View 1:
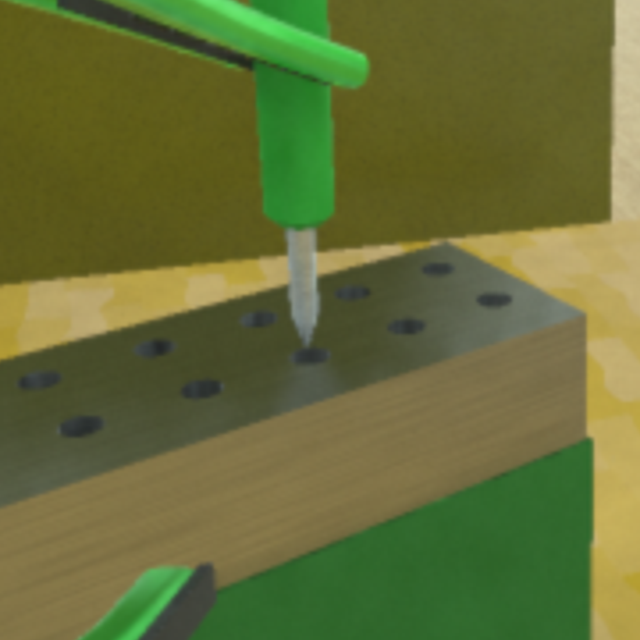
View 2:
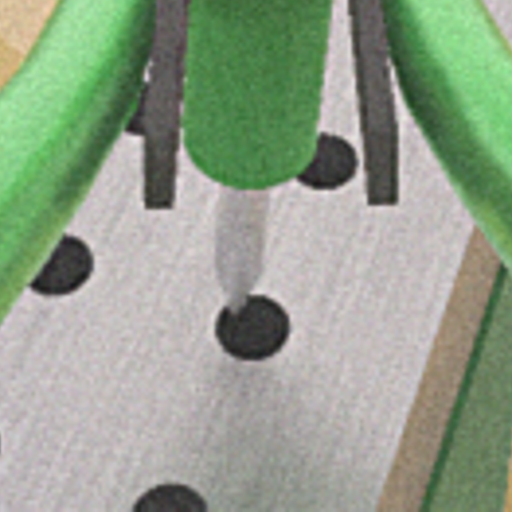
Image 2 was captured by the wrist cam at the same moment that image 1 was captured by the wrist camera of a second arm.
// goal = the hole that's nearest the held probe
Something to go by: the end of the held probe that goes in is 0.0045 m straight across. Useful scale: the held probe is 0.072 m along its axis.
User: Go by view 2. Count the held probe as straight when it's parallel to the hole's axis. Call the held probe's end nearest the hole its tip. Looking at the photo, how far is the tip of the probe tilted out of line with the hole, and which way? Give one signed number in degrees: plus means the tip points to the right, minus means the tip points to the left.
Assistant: -4°
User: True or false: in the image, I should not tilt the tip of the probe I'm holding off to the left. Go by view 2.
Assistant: True
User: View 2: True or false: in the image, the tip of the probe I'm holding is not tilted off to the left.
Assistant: False
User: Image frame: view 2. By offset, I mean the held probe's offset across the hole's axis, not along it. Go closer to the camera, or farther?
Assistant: Closer.
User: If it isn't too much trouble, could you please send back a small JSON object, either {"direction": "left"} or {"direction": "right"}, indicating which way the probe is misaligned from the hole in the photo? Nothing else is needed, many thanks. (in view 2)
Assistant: {"direction": "left"}
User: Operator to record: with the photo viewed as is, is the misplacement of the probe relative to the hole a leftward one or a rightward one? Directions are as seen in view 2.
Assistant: Leftward
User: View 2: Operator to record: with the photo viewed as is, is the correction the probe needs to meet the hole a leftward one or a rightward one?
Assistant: Rightward
